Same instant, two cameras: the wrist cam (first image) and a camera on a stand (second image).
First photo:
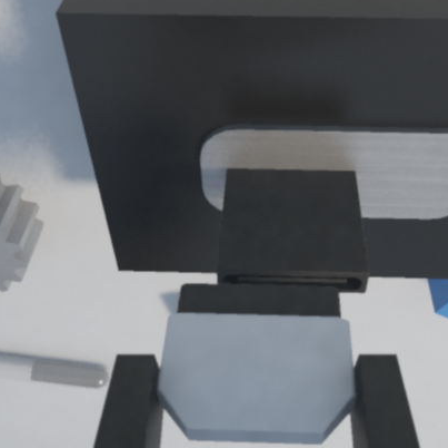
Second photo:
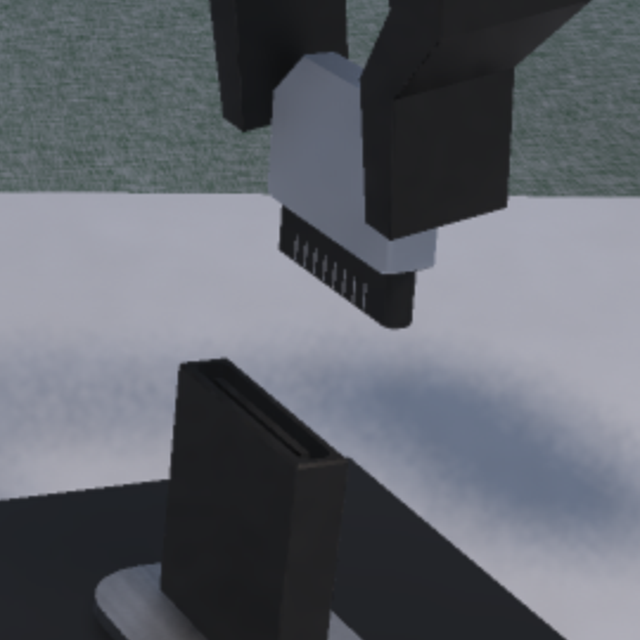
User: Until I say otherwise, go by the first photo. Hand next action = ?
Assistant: Swing the held cable connector's tail end 2° towards the camera, pivoting on its leading end. Shift the held cable connector 6.6 mm right and 13.8 mm away from the camera. Then guide it straight in.
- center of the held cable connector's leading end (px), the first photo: (259, 290)
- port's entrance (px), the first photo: (292, 282)
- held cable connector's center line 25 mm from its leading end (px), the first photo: (255, 421)
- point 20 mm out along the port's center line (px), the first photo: (293, 365)
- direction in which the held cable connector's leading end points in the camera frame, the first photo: [0.03, -0.70, 0.72]
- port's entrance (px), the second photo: (260, 408)
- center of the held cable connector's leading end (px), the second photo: (342, 286)
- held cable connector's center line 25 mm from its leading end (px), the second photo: (358, 96)
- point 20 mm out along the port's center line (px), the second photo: (276, 258)
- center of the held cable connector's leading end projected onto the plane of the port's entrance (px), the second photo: (332, 376)
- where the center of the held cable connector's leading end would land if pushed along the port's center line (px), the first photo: (261, 240)
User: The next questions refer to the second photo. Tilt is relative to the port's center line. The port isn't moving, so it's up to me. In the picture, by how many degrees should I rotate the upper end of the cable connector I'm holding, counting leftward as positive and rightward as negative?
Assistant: -2°
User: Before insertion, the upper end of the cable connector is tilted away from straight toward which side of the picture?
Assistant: Left
